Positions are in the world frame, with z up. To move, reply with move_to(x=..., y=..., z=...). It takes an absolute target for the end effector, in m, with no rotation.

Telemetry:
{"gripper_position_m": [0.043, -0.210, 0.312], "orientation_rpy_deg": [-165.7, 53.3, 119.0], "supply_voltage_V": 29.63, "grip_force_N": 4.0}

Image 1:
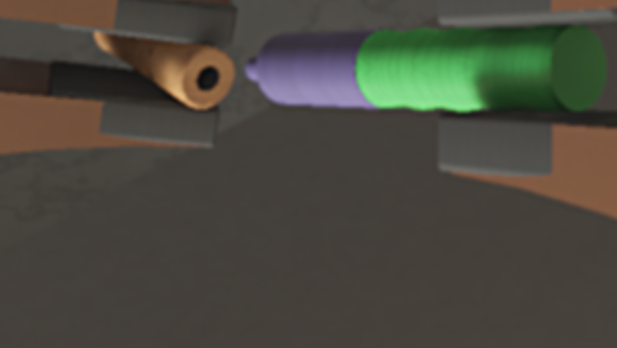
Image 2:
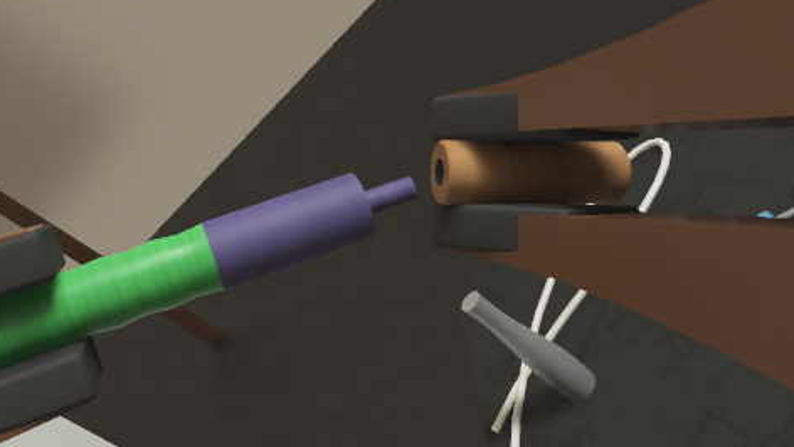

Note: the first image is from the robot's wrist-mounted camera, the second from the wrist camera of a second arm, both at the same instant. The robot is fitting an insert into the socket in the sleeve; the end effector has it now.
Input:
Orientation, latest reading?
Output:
[-165.7, 53.3, 119.0]
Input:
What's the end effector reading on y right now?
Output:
-0.210
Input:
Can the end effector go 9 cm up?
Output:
move_to(x=0.043, y=-0.210, z=0.402)
